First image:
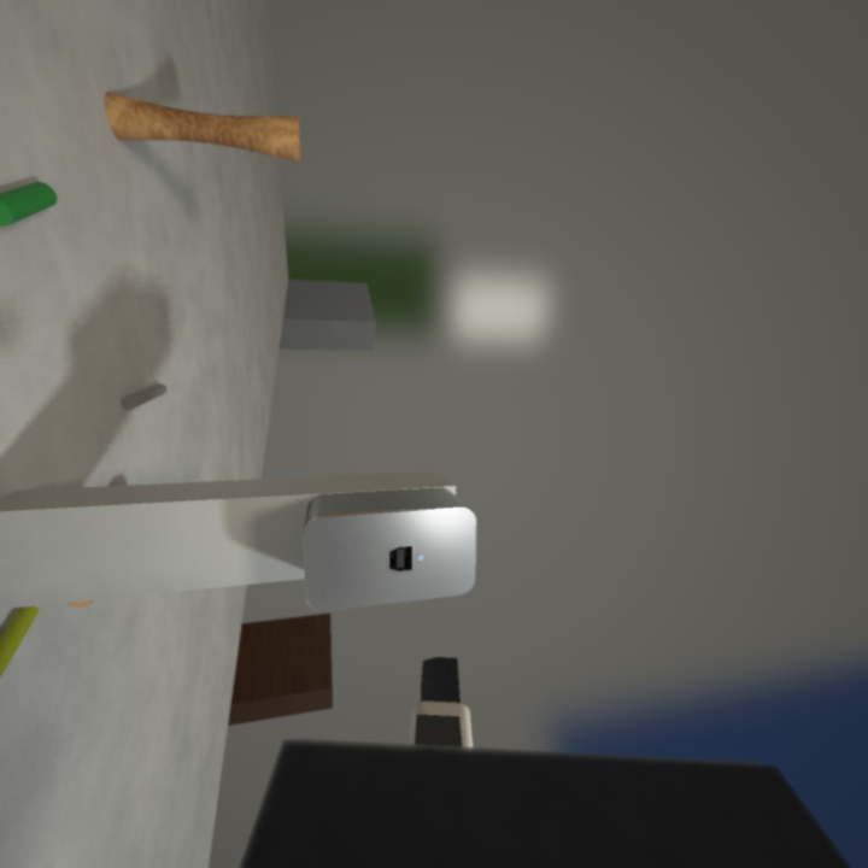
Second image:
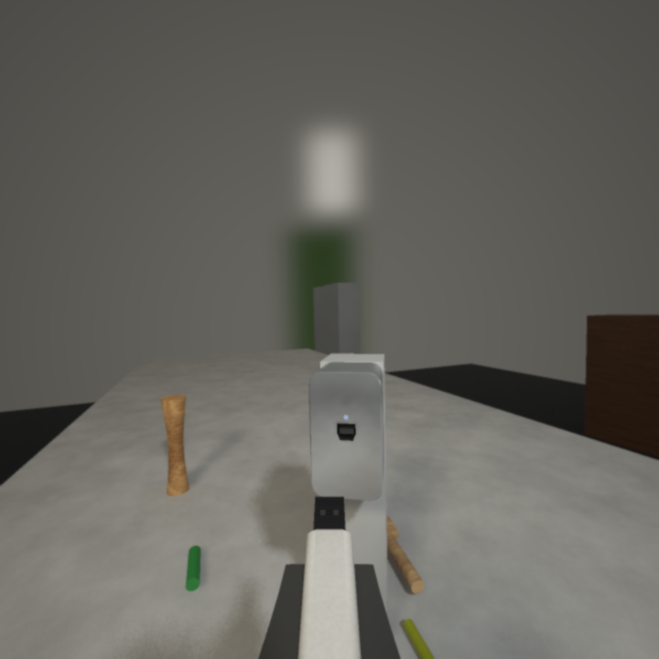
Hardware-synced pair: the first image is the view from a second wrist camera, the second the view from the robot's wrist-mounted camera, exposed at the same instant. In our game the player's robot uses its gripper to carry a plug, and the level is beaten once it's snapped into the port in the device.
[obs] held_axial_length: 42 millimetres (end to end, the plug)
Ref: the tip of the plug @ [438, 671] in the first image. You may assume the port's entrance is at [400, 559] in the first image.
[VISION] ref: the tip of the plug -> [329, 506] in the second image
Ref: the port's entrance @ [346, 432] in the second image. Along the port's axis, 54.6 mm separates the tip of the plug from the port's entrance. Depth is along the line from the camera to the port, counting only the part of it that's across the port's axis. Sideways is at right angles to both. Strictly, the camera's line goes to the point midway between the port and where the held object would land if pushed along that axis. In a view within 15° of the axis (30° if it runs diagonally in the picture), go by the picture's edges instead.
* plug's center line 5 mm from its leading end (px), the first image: [439, 691]
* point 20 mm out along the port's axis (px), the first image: [412, 586]
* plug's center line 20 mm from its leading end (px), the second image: [329, 577]
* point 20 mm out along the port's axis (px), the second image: [339, 450]
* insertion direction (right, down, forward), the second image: [0.18, -0.06, 0.98]
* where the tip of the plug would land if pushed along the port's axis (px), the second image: [352, 434]
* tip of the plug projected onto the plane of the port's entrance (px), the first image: [398, 566]
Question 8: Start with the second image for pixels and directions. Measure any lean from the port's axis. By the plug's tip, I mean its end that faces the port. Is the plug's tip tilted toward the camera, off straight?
Yes.
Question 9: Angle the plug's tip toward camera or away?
away
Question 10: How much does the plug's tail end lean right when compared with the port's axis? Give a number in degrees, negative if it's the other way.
13.8
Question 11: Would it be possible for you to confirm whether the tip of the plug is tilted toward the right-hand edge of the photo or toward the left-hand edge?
It is tilted toward the left-hand edge.
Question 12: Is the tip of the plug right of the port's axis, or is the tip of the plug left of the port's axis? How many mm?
right, 2.7 mm
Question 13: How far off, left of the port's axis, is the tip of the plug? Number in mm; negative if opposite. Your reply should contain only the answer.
-2.7
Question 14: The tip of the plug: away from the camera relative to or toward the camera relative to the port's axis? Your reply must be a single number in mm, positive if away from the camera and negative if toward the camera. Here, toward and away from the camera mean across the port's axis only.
0.1
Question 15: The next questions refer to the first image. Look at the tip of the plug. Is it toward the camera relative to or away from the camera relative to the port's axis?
away
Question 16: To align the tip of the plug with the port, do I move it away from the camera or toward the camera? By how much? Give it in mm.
toward, 2.0 mm
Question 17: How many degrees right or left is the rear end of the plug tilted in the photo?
16.2° left.
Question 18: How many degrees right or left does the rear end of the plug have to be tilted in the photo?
16.2° right.
